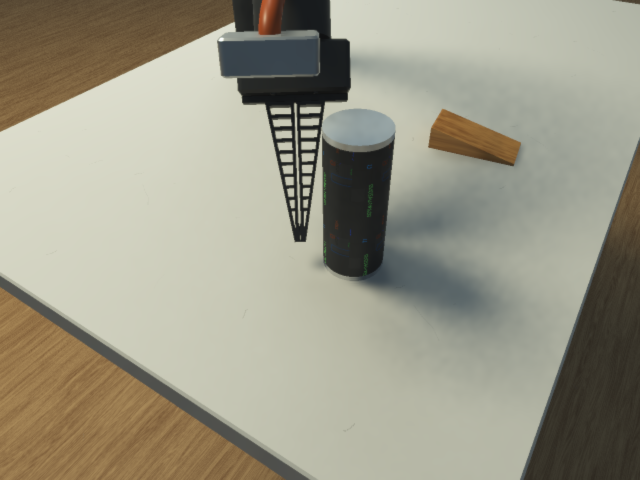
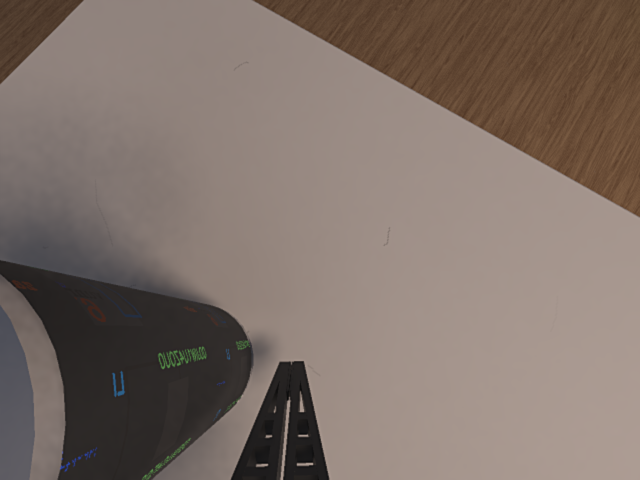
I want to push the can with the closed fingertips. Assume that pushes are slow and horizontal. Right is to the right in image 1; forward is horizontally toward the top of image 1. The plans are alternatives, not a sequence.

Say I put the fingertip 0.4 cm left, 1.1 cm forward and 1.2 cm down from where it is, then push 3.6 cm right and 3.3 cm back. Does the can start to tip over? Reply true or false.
false

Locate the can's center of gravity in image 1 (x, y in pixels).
(355, 200)

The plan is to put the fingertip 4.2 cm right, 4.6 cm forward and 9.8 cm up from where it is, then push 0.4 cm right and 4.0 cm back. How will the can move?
It starts to tip over.

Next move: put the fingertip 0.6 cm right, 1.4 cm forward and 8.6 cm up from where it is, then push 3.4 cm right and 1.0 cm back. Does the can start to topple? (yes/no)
yes

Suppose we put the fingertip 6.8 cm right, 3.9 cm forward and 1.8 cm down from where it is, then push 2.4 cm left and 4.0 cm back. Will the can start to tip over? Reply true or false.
false

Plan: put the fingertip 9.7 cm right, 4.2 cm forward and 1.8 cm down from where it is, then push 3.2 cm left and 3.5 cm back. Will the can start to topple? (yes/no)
no

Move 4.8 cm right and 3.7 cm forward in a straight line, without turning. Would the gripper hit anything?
Yes.
